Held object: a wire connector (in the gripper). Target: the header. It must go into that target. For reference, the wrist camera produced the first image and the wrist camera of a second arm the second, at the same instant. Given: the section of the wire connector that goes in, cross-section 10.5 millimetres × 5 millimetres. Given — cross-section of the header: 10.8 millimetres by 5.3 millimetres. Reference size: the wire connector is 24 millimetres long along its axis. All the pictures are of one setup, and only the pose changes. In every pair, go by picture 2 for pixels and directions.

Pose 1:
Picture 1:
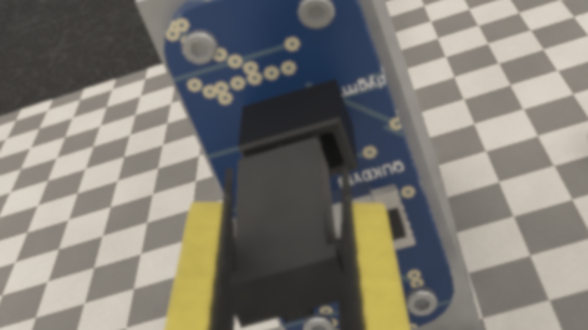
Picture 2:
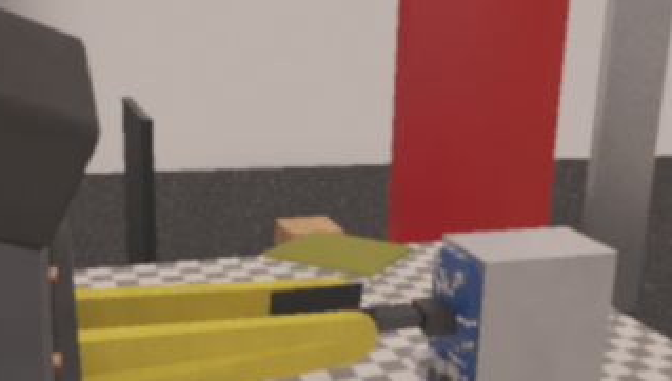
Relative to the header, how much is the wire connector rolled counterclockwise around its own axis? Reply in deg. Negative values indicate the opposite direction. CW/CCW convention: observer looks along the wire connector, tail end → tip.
-1
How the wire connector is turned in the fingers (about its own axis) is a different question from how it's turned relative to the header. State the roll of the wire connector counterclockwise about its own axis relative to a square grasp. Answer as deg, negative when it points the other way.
18
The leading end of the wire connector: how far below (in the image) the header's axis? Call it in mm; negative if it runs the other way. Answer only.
-1
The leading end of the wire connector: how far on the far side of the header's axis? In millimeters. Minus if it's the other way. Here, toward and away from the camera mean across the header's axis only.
2
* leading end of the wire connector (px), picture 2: (414,314)
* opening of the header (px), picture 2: (418,317)
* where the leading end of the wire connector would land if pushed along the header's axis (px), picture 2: (415,314)

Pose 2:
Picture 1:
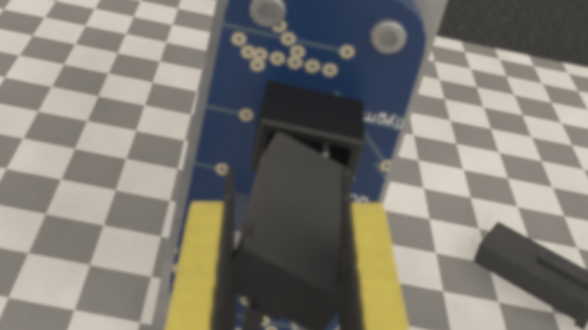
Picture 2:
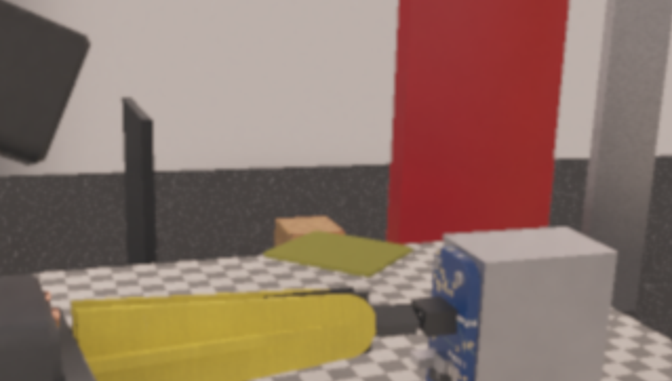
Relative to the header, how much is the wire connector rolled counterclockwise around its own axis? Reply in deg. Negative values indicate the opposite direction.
-16
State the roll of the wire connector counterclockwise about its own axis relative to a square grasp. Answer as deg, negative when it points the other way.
-28
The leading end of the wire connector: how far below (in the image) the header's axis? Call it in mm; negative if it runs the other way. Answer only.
0
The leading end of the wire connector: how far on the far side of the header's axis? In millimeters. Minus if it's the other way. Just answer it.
0
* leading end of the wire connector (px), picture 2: (414,318)
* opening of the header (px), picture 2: (418,317)
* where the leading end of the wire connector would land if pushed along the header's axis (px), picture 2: (418,317)

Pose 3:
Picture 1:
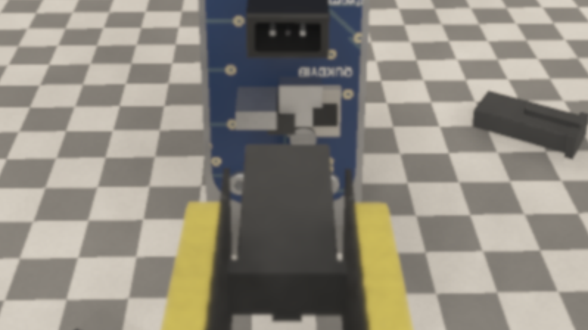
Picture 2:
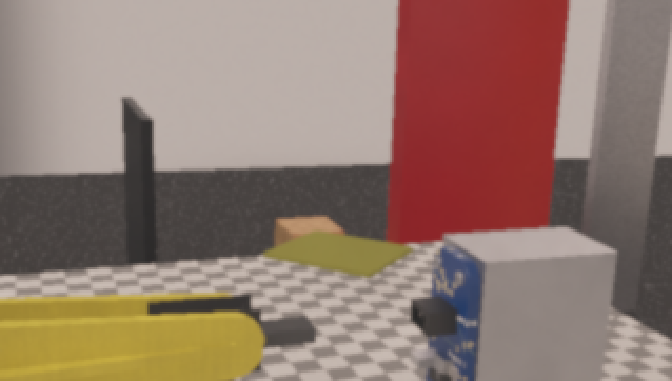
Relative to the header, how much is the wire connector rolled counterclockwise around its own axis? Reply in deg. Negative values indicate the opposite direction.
0
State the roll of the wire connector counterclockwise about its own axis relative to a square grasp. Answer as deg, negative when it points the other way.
0
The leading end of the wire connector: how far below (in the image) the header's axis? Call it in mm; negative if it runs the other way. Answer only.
0
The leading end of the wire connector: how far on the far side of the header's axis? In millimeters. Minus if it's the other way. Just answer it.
0
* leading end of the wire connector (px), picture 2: (311,329)
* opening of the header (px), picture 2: (418,317)
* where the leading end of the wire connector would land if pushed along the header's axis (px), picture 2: (418,317)

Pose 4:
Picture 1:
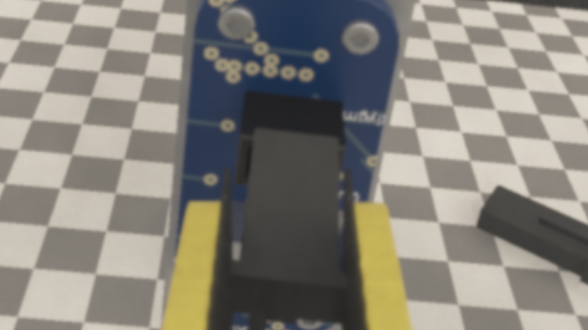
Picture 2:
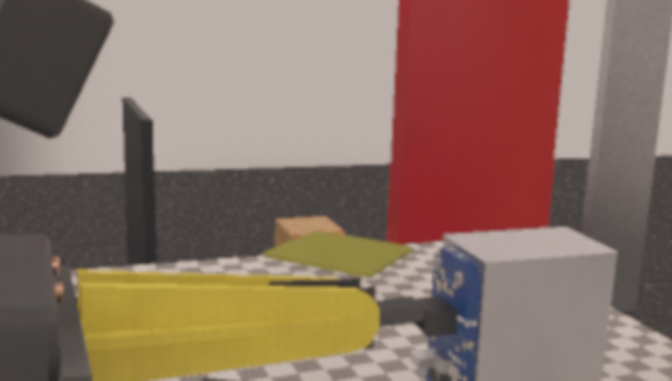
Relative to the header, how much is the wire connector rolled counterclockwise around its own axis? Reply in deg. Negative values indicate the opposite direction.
0
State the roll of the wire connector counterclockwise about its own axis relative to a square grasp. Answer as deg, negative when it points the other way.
-6
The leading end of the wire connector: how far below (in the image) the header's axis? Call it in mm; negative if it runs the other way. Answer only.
-3
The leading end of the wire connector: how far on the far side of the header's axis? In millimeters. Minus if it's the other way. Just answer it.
-2
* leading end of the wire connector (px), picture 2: (418,307)
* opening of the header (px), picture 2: (418,317)
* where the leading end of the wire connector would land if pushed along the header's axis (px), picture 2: (419,307)

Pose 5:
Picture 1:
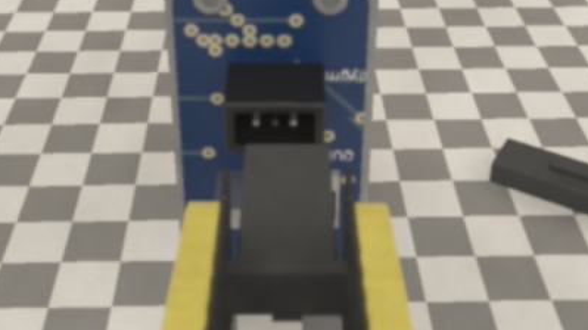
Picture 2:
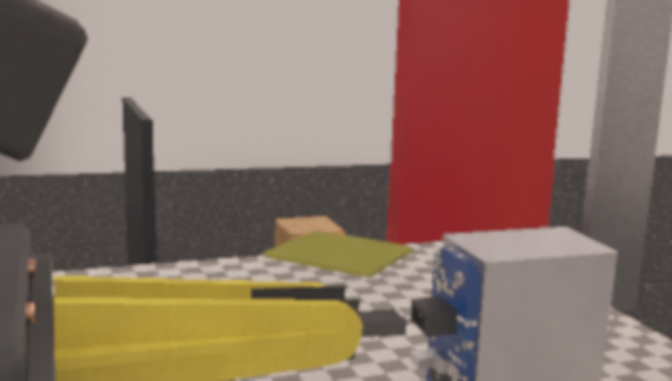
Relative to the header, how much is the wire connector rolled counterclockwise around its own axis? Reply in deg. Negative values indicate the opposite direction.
0
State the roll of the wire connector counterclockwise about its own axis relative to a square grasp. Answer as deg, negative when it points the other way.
0
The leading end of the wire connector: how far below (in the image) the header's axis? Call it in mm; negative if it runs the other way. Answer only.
1
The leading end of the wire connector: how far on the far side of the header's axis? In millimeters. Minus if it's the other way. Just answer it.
-2
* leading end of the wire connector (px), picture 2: (400,321)
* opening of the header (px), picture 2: (418,317)
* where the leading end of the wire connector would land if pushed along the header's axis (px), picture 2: (420,319)

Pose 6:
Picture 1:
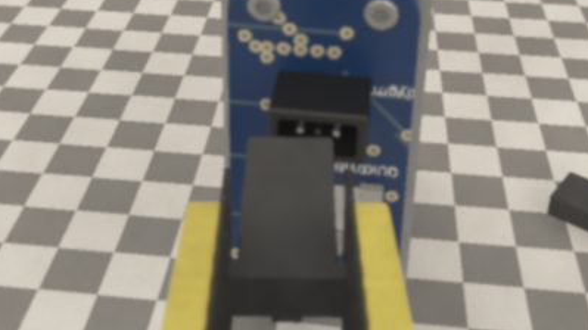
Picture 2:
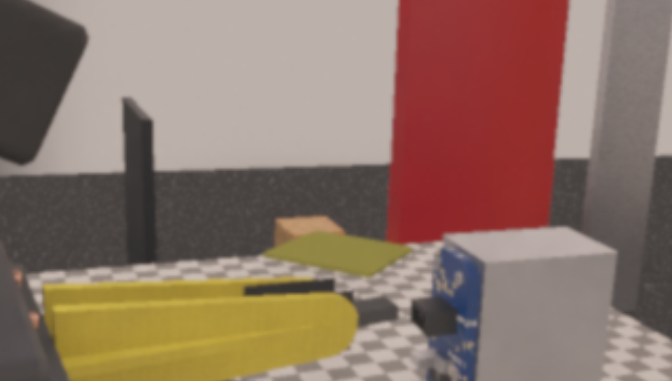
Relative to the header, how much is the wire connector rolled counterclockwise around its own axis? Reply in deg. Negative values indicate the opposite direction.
1
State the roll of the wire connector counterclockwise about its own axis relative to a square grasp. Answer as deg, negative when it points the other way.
0
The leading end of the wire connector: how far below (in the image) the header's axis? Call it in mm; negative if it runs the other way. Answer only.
-4
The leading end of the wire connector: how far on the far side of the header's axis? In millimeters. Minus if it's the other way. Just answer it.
1
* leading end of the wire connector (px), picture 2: (391,307)
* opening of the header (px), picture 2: (418,317)
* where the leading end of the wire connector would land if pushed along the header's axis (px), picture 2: (415,304)
